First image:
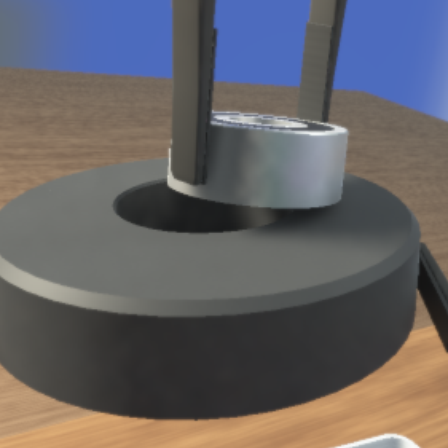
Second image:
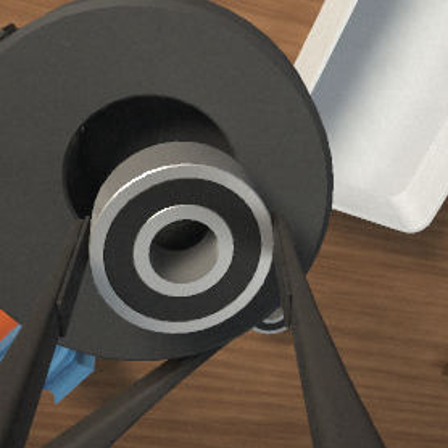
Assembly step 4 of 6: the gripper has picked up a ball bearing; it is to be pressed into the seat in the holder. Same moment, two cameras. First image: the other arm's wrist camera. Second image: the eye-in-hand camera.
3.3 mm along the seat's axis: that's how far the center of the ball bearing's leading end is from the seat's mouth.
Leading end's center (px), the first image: (254, 188)
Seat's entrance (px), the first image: (206, 200)
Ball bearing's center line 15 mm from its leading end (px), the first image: (261, 124)
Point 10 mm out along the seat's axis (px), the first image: (206, 158)
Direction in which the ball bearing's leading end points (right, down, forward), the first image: [-0.10, 0.99, 0.08]
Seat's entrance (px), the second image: (152, 180)
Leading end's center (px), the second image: (178, 221)
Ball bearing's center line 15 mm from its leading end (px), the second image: (184, 250)
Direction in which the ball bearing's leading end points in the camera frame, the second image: [-0.21, -0.24, 0.95]
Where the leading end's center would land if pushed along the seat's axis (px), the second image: (179, 215)
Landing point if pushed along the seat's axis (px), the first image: (254, 201)
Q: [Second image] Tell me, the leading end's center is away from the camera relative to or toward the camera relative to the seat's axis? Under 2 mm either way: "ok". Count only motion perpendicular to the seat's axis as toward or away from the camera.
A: Away
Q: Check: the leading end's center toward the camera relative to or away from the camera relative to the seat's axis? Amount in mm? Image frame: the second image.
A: Away, 7.8 mm
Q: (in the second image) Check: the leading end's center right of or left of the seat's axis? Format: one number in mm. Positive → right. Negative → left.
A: 8.1
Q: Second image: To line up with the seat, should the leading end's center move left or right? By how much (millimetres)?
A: Left, 8.1 mm
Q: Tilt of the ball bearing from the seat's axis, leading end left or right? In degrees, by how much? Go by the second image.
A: Left, 8°
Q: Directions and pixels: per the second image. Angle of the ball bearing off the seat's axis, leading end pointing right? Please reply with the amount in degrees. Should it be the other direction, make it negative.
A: -8
